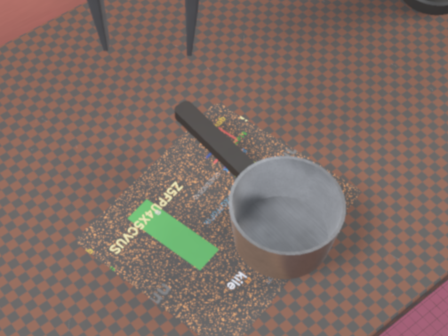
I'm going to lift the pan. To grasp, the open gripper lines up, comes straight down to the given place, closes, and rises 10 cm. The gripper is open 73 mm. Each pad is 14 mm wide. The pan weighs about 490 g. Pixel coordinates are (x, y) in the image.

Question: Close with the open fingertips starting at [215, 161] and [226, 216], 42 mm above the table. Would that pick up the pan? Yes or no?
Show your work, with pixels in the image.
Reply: Way in: a finger hits the pan at [231, 203].
Answer: No
